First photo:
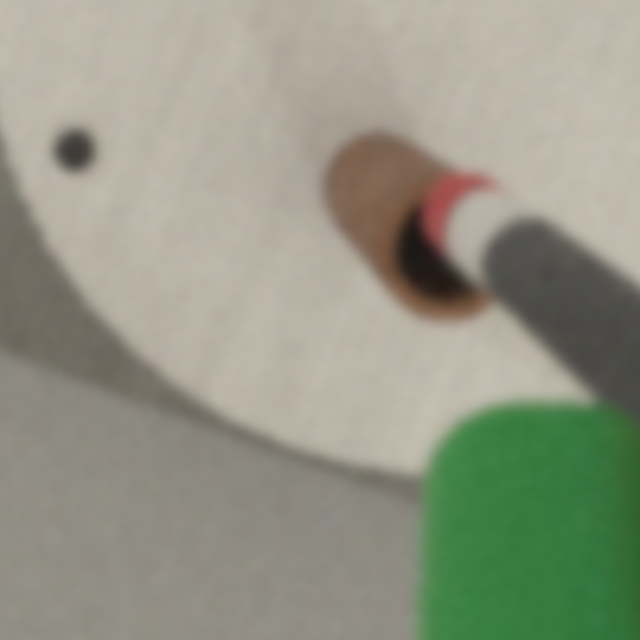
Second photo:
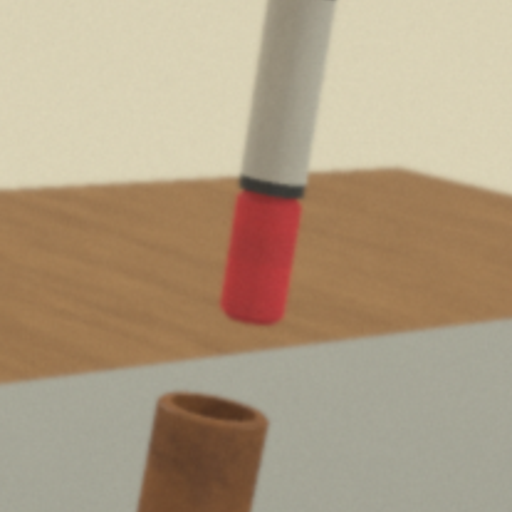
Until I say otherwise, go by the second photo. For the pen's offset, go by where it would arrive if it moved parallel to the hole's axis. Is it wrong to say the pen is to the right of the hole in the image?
No
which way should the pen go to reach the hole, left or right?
left
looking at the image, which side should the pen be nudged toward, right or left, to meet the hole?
left
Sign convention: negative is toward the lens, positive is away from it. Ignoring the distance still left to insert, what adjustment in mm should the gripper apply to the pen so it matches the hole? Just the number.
3.9
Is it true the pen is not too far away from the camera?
Yes
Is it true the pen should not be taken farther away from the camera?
No
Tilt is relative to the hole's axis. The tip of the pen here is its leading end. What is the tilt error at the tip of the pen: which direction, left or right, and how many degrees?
Right, 2°
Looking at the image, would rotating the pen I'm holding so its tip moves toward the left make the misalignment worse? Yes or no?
No
